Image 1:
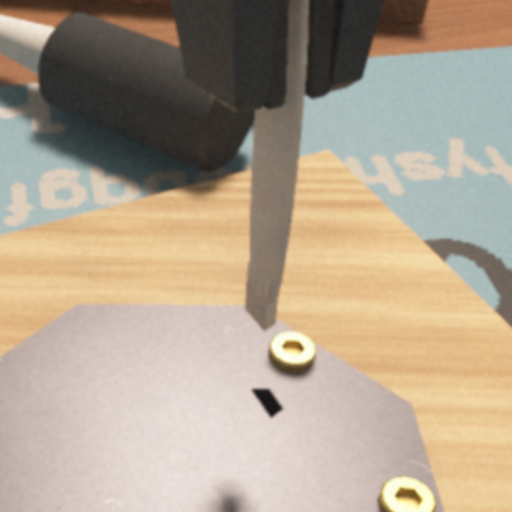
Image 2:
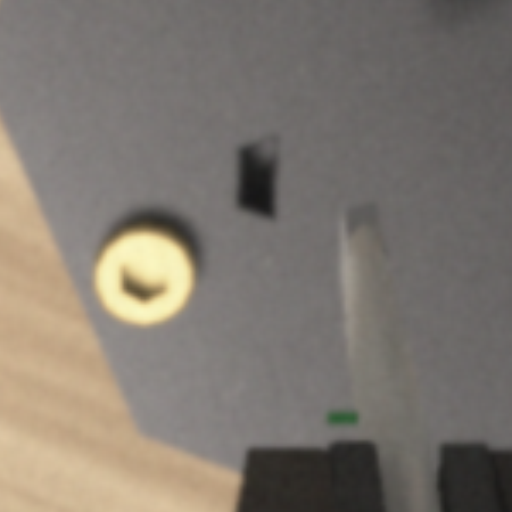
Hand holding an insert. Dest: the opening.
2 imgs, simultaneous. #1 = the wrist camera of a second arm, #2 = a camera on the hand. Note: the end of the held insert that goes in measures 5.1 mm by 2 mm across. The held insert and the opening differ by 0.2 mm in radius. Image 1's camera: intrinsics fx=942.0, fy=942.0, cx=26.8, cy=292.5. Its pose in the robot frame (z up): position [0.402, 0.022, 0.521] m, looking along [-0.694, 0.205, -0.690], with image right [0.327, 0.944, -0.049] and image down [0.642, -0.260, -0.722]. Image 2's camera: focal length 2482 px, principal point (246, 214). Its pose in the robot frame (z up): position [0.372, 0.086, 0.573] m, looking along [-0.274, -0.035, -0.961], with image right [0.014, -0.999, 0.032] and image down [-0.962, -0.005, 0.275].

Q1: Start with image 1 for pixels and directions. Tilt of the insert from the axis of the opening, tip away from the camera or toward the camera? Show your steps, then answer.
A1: Tip at (261, 318)
20 mm back along its center line: (272, 183)
If it were straight, that would be at (282, 194)
The difference has a component of 10.2 px away from the camera
At about 5.32 px/mm, that's 10.2 / 5.32 = 1.9 mm
Its back end leans asin(1.9 / 20) = 5° that way, so its tip points toward the camera
So: Toward

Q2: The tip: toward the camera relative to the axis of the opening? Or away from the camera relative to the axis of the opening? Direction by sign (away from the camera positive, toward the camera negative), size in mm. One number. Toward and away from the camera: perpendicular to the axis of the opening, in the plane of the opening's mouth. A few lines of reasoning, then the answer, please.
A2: Image 1: tip at (261, 318), opening at (268, 401)
Image 2: tip at (357, 239), opening at (256, 178)
Let g be the gap along the axis, d the offset away from image 1's camera, and s the offset to the right in image 1
s ≈ -2.9 mm
In image 1 it looks 10.1 mm out along the axis: 0.65 g + 0.76 d + 0.01 s = 10.1
In image 2 it looks 5.4 mm across the axis (right is positive): -0.71 d - 0.7 s = 5.4
Solving: g = 21.1 mm, d = -4.7 mm
So: -4.7

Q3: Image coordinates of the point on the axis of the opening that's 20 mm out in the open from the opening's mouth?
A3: (288, 302)

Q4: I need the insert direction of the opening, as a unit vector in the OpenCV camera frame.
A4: [0.05, 0.72, 0.69]

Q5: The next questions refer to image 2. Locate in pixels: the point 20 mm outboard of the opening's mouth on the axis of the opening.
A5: (269, 266)

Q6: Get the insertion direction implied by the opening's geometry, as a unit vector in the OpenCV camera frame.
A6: [-0.03, -0.27, 0.96]

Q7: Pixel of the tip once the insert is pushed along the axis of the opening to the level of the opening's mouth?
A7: (334, 150)

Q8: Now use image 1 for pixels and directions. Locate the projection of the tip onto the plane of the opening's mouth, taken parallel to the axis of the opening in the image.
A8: (243, 420)

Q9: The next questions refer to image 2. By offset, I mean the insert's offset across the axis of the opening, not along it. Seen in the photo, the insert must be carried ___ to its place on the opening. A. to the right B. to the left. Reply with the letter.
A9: B
